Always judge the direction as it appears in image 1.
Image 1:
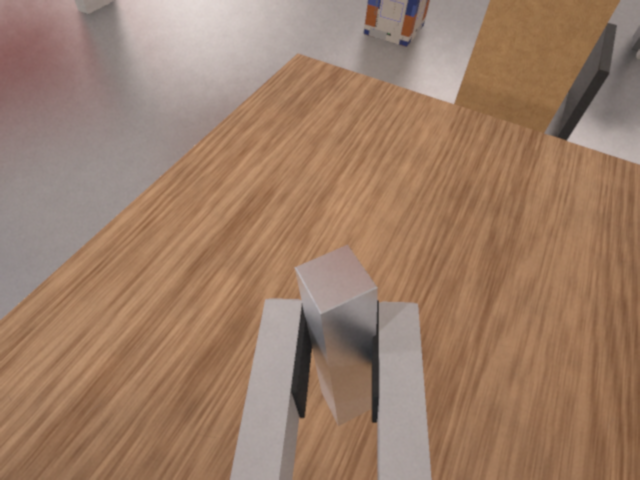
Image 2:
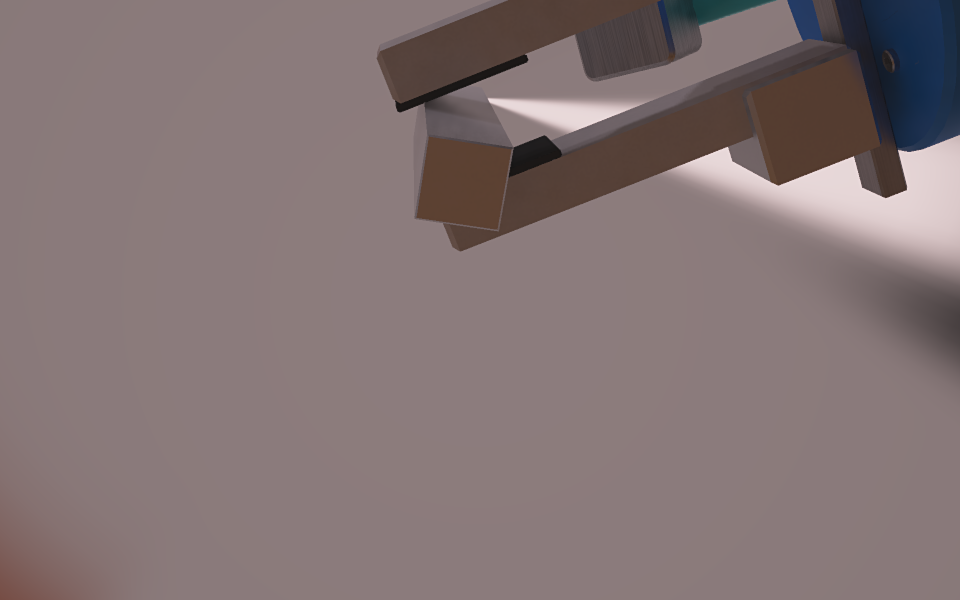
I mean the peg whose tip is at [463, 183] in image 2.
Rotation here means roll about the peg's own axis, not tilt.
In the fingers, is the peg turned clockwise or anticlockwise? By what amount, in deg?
30 deg anticlockwise

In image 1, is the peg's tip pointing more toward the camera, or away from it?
away

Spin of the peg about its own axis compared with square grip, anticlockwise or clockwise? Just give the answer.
anticlockwise
